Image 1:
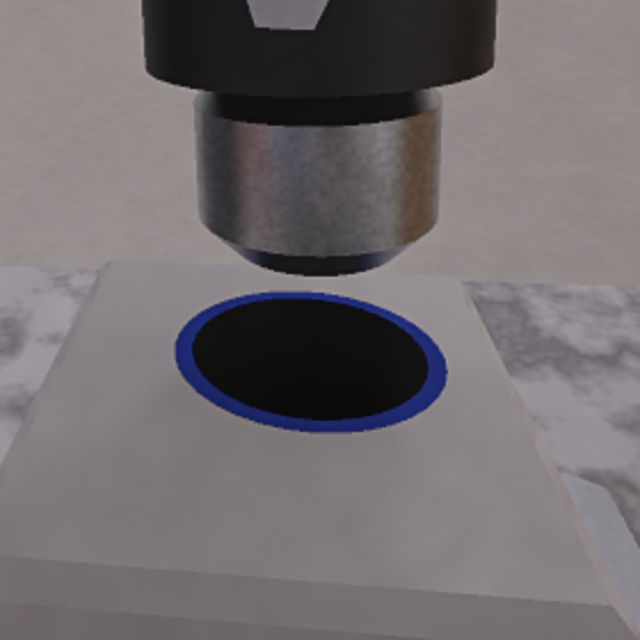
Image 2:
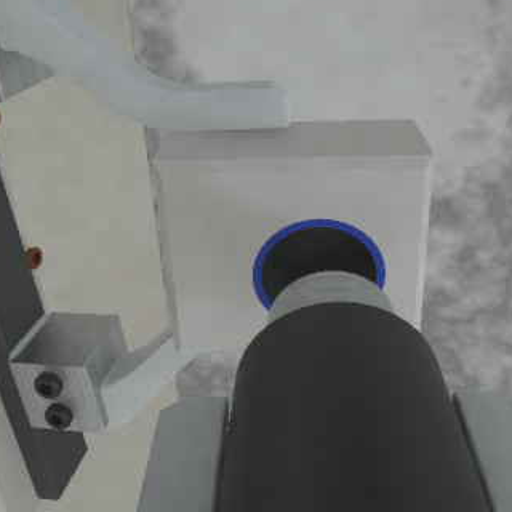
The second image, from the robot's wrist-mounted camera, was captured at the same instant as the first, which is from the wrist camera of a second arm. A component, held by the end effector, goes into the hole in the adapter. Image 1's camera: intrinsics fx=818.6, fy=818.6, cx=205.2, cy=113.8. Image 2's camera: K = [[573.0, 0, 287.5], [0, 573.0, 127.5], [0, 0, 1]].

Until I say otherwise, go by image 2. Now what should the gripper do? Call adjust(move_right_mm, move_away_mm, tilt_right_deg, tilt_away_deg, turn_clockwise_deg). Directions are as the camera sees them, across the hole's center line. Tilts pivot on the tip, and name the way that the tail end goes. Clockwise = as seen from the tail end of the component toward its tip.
adjust(-1.2, -0.4, 0, 3, 0)
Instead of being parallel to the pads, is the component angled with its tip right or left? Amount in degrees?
right, 1°
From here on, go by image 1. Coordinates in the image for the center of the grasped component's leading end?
(316, 241)
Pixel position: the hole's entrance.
(308, 351)
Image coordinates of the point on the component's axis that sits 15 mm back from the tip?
(315, 45)
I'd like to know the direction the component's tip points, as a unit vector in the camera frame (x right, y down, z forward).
[0.04, 0.97, 0.24]
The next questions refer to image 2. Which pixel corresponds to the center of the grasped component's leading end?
(330, 315)
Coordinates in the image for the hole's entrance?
(318, 276)
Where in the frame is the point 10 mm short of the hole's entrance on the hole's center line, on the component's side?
(322, 320)
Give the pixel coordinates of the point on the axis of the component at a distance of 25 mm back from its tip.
(346, 471)
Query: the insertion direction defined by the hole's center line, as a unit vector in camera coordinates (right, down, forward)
[0.00, -0.37, 0.93]
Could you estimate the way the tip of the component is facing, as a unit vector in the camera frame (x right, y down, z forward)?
[0.01, -0.32, 0.95]
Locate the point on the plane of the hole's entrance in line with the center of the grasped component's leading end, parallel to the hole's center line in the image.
(326, 277)
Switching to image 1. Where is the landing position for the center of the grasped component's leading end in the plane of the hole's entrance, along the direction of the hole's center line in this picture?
(311, 343)
